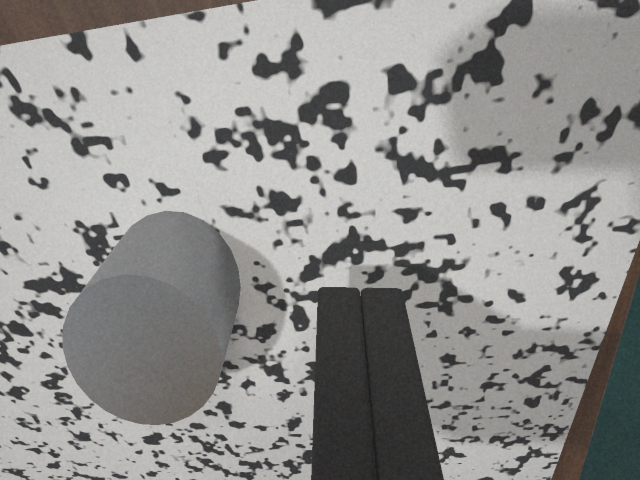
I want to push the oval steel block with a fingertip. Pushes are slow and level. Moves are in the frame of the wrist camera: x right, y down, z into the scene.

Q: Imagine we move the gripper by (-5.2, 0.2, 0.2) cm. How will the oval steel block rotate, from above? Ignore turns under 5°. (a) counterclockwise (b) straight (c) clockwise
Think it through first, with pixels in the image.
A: The push goes from (358, 304) to (179, 308).
In the image, it goes mostly left.
The center of mass is at (161, 323). Projected to the push's height, it's at (158, 328).
The push's line passes above the center of mass.
Pushing left, above the center of mass, turns it counterclockwise.
Answer: a
